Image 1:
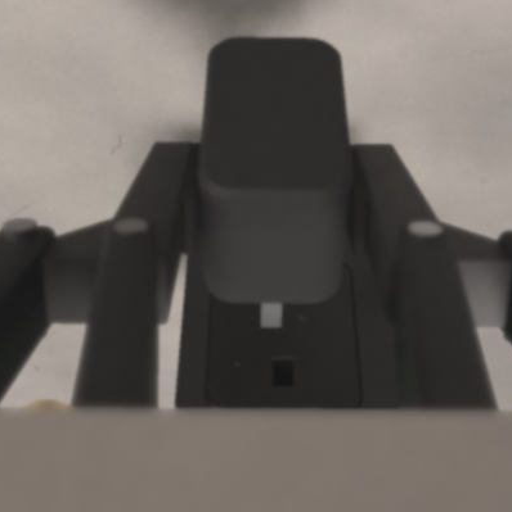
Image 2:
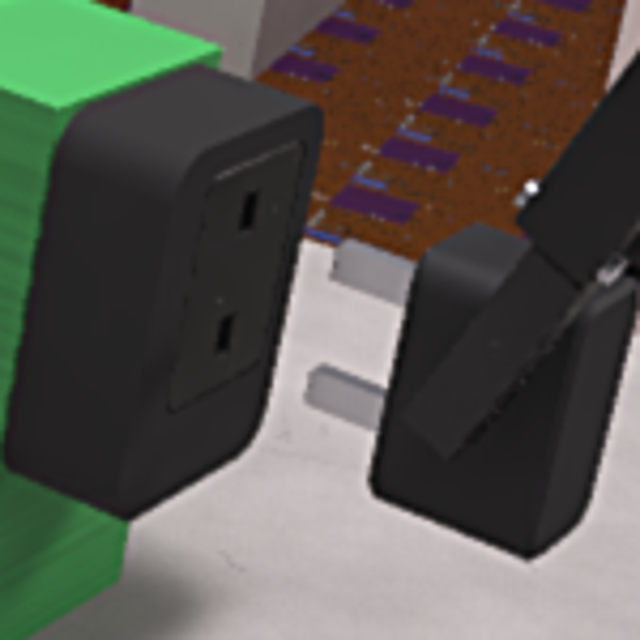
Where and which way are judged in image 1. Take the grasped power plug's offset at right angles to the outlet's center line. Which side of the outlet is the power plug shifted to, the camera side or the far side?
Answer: The far side, 3.1 mm.
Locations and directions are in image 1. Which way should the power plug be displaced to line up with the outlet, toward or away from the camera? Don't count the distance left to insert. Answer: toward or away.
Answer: toward
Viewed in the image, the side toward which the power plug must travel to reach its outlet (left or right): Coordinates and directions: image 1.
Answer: Right
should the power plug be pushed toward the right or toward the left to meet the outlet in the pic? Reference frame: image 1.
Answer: toward the right
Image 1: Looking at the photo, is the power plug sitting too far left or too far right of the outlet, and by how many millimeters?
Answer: Too far left, 3.1 mm
